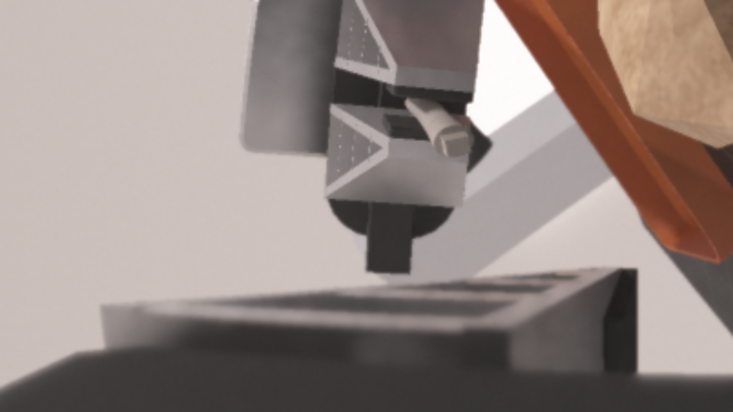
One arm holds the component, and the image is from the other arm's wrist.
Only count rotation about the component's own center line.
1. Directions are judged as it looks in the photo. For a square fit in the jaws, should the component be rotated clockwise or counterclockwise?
clockwise
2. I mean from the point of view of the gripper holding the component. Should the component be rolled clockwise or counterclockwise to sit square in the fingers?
counterclockwise
